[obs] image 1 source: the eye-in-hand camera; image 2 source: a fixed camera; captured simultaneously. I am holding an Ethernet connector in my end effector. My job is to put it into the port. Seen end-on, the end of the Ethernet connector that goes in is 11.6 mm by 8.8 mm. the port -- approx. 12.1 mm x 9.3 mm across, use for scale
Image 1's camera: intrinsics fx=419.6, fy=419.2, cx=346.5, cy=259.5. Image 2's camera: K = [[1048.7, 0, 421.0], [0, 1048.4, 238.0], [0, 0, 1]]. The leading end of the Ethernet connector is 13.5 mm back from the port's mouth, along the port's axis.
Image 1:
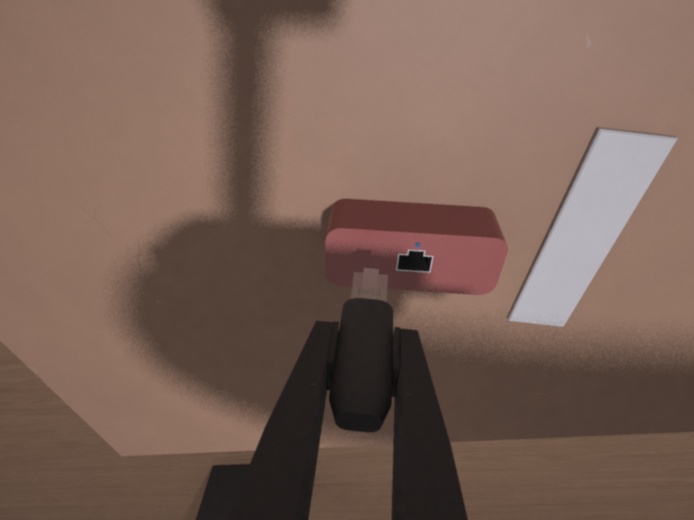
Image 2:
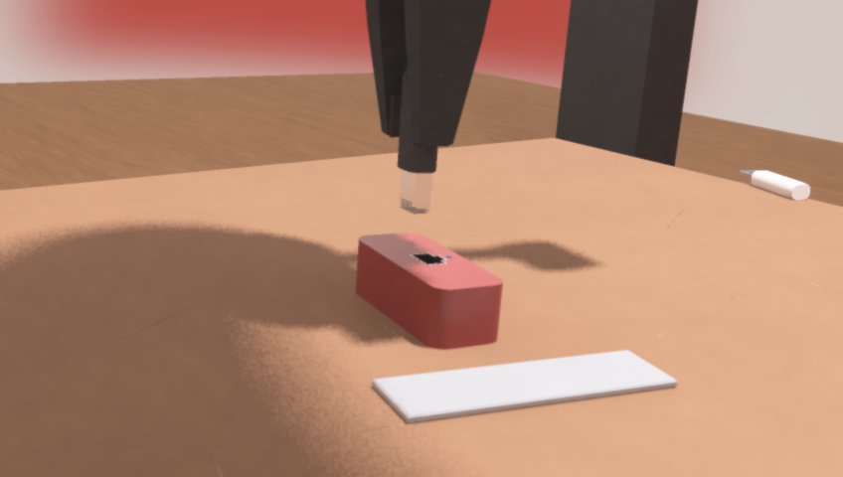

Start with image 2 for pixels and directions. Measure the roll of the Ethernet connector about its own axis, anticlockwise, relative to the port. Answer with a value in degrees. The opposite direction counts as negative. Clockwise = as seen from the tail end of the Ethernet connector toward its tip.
0.2
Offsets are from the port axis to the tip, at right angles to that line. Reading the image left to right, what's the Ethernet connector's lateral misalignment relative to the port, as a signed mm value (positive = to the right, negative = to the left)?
-6.4 mm
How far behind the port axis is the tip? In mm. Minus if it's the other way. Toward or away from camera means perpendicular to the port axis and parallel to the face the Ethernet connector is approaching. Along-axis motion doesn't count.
15.1
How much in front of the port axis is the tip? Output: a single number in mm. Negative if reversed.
-15.1
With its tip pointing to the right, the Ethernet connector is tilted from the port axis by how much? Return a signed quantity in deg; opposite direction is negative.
0.5
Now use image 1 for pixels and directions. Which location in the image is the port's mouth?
[414, 263]
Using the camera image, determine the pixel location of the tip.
[370, 280]
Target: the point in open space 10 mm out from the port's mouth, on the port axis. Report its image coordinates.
[416, 280]
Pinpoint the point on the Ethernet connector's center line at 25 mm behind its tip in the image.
[365, 334]
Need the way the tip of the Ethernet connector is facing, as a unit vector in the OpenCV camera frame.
[0.10, -0.61, 0.79]
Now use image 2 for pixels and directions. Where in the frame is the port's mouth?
[428, 259]
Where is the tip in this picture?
[413, 210]
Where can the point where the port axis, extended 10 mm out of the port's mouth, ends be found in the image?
[430, 231]
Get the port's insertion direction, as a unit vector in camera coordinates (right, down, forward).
[-0.07, 0.96, 0.27]
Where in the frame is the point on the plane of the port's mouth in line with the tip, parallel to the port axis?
[411, 245]
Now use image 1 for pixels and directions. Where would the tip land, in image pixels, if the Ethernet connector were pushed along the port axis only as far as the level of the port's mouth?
[371, 256]
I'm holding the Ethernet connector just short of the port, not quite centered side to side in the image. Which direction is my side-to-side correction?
Rightward.
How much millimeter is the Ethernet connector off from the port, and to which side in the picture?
15.9 mm to the left
